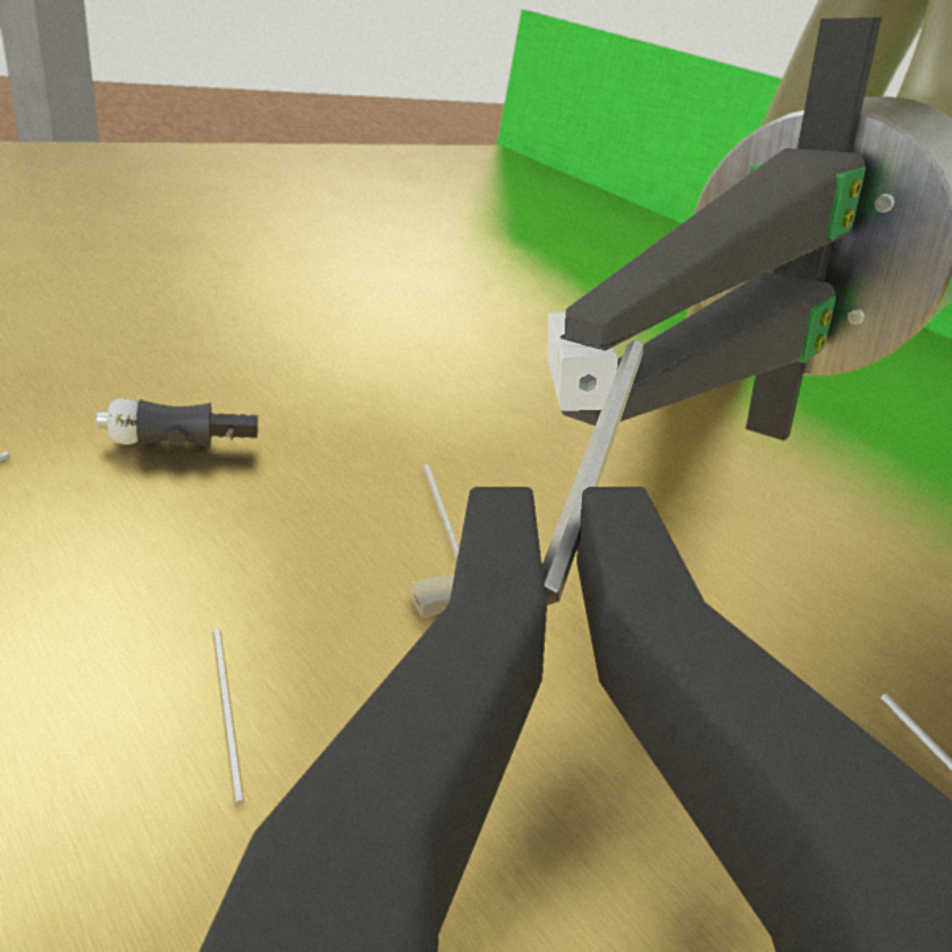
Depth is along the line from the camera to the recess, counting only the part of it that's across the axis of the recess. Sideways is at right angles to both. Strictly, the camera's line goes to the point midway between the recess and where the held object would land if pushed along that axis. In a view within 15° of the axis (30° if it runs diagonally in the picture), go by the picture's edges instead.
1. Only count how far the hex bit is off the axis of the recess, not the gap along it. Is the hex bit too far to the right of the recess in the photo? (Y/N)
Y
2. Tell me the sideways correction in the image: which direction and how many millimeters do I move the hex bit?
Left, 11.2 mm
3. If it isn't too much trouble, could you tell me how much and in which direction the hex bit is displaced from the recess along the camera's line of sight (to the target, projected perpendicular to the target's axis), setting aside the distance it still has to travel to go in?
3.7 mm toward the camera
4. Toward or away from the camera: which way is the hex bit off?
Toward the camera
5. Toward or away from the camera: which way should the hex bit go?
Away from the camera
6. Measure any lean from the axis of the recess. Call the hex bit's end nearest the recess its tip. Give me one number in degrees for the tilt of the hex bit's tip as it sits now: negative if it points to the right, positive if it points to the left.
-18°
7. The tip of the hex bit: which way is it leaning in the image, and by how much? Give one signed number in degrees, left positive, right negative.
-18°
